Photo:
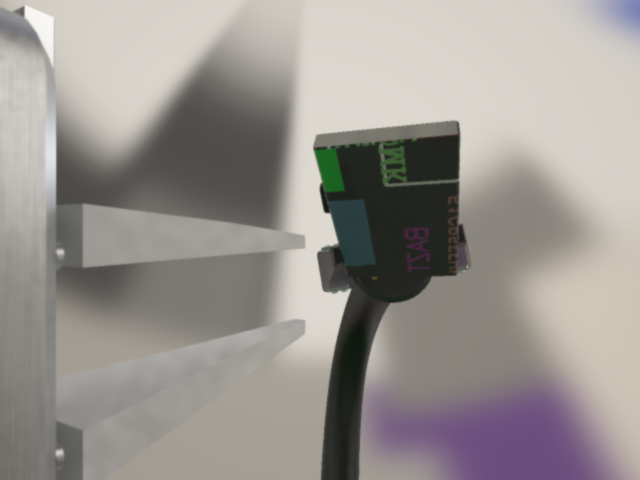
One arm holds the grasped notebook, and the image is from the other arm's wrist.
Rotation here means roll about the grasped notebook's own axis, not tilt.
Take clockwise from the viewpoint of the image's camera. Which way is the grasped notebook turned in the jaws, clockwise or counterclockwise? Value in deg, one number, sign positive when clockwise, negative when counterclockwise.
11
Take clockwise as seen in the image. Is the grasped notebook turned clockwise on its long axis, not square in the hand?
yes
